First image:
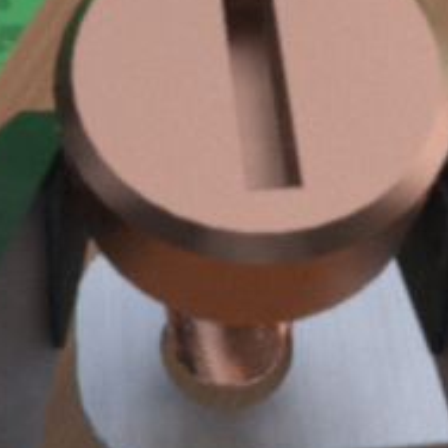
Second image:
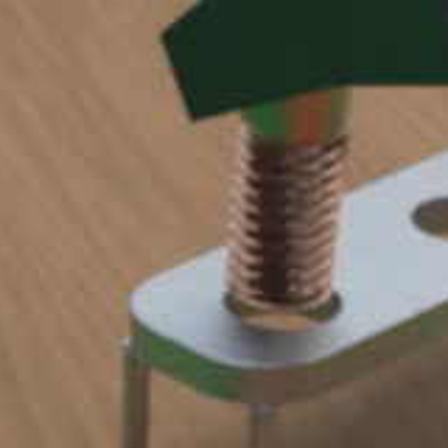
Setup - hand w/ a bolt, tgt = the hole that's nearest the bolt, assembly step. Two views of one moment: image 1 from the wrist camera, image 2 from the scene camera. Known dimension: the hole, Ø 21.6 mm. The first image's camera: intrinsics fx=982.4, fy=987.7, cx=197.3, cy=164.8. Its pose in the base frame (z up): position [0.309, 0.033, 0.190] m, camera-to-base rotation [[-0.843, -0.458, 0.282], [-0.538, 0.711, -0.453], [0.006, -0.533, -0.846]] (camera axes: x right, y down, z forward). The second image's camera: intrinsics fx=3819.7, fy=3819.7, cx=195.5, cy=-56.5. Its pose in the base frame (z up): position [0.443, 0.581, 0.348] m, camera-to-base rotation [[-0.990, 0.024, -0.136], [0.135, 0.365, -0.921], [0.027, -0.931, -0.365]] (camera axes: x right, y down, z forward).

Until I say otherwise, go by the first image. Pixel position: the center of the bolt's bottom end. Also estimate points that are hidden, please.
(227,329)
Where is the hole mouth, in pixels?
(226,344)
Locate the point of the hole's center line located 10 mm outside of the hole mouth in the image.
(228,319)
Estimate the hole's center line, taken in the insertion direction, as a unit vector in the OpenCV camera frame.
[-0.01, 0.53, 0.85]
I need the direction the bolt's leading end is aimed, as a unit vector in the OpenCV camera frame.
[-0.01, 0.47, 0.88]
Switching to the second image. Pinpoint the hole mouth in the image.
(283,301)
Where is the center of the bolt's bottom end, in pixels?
(278,287)
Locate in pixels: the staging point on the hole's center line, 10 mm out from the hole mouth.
(285,251)
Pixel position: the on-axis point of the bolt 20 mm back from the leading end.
(287,189)
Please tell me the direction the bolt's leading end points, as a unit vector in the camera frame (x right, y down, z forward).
[-0.08, 0.91, 0.42]
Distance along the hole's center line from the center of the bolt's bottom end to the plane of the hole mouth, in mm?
2 mm
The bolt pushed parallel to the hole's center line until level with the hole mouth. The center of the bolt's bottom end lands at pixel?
(277,298)
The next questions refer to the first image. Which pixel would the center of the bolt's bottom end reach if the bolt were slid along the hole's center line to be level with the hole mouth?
(227,334)
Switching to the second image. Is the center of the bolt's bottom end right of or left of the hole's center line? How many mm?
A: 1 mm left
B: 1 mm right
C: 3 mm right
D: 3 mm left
A
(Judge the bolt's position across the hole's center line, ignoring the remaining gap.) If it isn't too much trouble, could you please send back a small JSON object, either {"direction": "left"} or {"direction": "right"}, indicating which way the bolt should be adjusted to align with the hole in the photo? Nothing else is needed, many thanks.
{"direction": "right"}
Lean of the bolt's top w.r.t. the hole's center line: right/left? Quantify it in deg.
3 deg right
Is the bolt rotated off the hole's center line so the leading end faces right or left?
Left
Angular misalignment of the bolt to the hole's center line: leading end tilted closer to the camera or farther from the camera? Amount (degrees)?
3 deg farther
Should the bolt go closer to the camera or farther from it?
Closer
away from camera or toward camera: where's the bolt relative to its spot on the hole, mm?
away from camera, 1 mm
